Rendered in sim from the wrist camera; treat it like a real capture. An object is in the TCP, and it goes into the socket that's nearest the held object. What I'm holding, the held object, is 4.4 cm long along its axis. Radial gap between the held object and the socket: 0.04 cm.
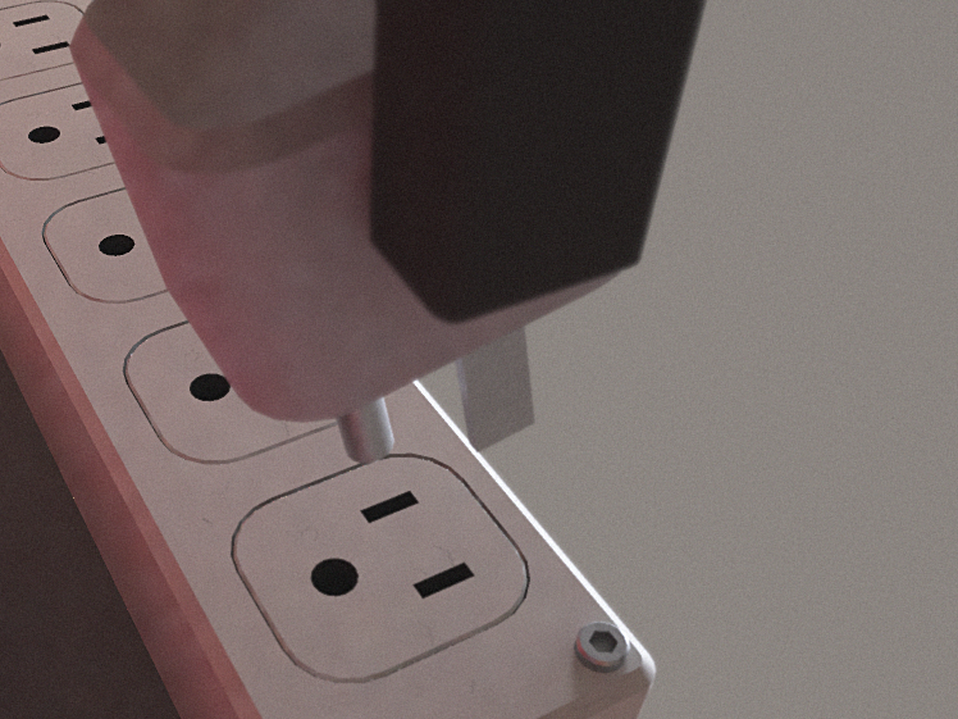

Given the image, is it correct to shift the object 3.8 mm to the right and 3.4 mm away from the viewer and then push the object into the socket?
No. That move goes the wrong way. Swing the object's rear end 12° to the right, pivoting on its tip. Move the object 3.8 mm to the left and 3.4 mm away from the viewer. Then slide it straight in.
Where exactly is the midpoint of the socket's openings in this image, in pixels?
[378, 558]
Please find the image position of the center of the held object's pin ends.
[423, 421]
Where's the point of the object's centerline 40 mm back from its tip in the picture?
[339, 29]
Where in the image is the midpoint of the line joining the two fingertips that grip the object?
[353, 98]
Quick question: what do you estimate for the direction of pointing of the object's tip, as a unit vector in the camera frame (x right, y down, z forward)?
[0.21, 0.65, 0.73]
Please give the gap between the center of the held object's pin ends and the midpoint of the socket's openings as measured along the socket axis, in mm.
26.3 mm
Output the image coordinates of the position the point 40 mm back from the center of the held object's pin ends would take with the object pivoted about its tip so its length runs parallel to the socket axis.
[456, 16]
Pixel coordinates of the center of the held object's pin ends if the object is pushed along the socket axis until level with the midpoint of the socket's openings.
[409, 583]
